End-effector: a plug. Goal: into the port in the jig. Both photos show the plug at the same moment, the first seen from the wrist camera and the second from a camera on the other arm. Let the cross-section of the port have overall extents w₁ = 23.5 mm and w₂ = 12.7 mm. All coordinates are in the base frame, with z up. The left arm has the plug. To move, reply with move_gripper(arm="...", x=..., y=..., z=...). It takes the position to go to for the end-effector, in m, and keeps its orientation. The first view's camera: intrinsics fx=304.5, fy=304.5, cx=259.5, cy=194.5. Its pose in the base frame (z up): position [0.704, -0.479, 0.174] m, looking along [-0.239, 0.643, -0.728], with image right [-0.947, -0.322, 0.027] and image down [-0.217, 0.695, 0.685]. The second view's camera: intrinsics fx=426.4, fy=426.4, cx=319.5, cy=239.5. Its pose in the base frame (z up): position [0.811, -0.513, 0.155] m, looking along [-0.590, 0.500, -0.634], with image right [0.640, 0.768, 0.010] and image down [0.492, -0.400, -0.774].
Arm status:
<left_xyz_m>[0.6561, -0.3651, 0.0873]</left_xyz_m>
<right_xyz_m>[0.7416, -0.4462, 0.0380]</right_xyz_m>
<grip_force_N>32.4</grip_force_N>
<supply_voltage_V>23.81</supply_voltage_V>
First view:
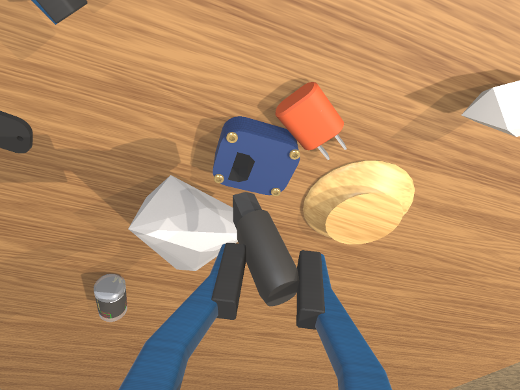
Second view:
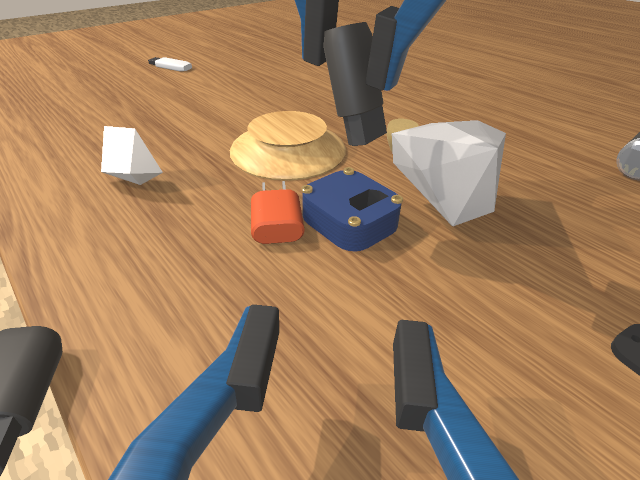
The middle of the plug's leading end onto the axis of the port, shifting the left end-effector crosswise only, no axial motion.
move_gripper(arm="left", x=0.6563, y=-0.3609, z=0.0873)
